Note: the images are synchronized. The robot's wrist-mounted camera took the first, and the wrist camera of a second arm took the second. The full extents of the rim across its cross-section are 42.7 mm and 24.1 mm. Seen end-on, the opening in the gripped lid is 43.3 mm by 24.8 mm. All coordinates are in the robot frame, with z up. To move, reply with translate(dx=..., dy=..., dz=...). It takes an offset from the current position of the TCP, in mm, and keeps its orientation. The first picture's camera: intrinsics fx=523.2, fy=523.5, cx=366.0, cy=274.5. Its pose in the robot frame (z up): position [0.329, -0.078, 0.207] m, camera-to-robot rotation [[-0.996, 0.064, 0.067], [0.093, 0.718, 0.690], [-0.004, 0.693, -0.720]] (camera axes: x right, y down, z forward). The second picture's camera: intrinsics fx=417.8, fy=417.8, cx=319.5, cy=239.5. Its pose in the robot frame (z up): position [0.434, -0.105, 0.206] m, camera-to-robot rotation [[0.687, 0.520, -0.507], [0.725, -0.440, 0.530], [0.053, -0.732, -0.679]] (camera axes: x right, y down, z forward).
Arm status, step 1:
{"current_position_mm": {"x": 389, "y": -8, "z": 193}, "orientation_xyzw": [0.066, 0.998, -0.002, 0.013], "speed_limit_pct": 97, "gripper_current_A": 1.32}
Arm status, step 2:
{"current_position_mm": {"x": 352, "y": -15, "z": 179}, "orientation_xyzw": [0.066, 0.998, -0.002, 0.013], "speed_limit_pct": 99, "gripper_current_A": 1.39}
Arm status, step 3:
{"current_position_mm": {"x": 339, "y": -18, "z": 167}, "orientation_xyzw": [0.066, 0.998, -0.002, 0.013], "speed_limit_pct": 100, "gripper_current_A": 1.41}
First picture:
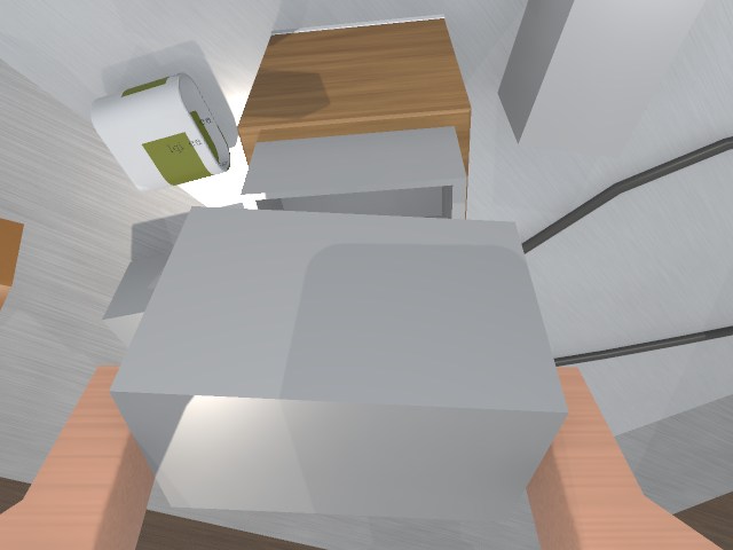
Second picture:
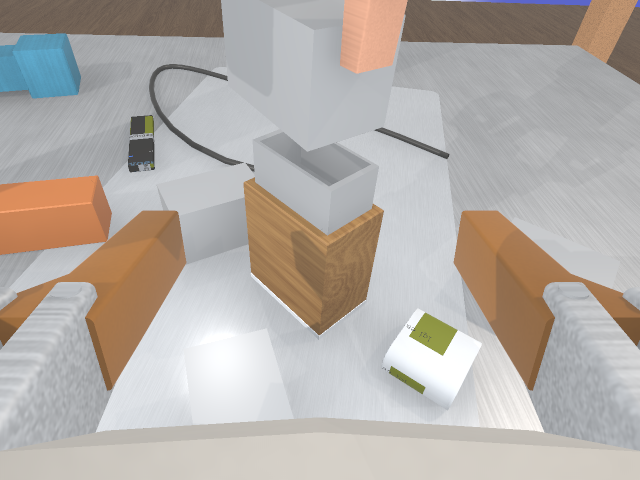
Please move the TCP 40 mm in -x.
translate(dx=-40, dy=0, dz=0)

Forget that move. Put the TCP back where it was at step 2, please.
translate(dx=13, dy=3, dz=12)
